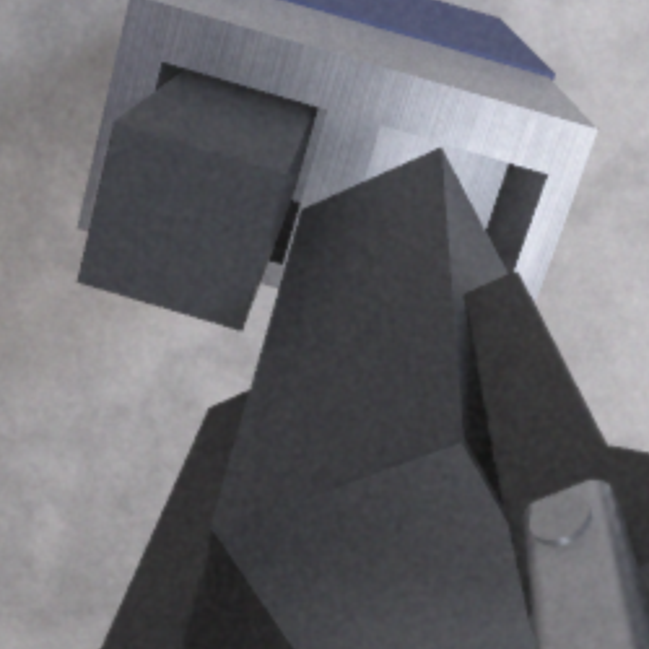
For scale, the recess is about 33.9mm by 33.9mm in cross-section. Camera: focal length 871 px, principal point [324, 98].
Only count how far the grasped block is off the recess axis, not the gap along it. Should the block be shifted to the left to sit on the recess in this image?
No

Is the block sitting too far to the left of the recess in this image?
Yes

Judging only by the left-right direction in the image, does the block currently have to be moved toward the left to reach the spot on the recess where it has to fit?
No

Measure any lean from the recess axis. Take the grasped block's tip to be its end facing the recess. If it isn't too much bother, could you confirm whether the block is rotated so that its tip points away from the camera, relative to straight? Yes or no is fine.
No

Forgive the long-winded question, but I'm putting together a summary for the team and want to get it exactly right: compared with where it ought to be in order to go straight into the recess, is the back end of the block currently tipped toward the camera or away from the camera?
Away

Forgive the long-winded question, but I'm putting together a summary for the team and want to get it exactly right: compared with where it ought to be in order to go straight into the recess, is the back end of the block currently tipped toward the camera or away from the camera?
Away

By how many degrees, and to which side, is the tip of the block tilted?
2° to the right

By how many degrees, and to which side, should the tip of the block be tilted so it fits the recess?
2° to the left

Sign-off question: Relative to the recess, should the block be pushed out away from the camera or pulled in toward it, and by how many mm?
Out away from the camera, 2.9 mm

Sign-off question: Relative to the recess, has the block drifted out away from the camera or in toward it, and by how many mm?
In toward the camera, 2.9 mm
